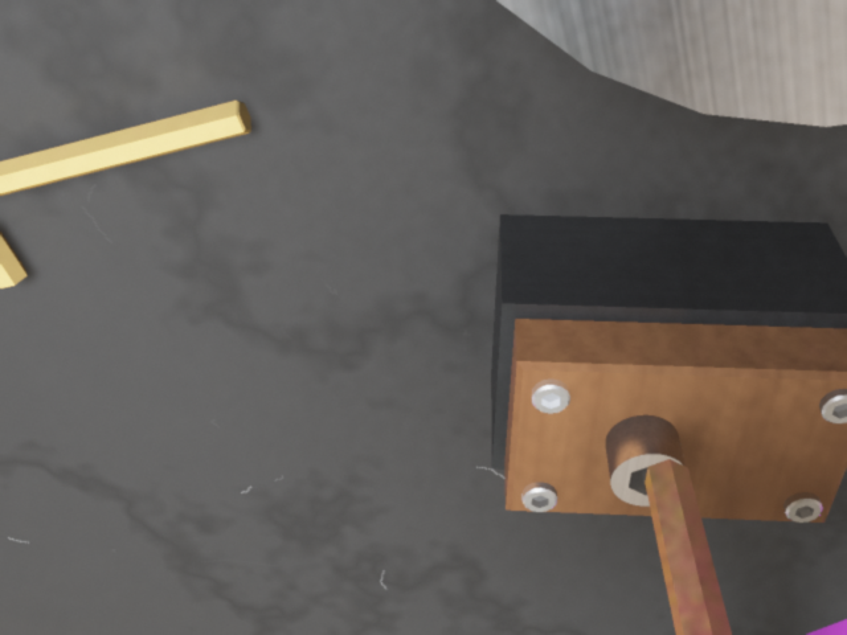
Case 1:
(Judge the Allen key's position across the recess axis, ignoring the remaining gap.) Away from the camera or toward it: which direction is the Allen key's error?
Toward the camera.

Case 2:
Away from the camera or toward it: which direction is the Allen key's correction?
Away from the camera.

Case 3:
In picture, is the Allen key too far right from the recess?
Yes

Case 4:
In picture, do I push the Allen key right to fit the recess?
No

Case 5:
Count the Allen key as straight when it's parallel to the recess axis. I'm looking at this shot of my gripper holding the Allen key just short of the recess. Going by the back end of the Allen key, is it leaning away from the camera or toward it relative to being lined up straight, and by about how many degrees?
Toward the camera, 3°
